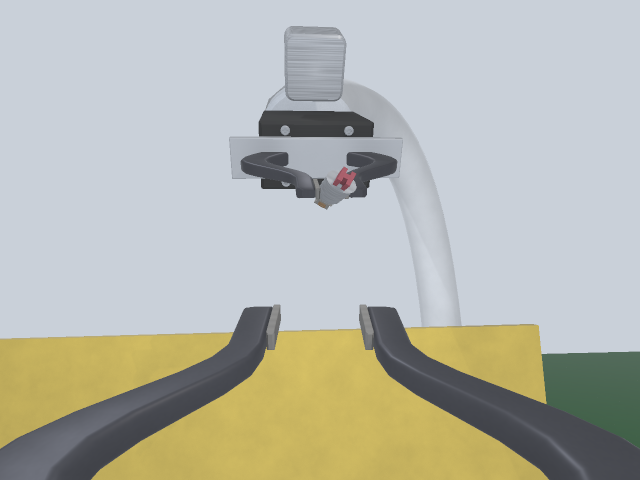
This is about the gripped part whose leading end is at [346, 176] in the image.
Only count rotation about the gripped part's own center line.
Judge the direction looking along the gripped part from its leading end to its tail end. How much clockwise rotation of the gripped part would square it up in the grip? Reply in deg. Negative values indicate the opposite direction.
-30

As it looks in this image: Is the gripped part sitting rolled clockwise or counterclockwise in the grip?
clockwise

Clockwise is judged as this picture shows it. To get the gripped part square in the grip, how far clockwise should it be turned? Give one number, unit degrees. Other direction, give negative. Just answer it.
-30
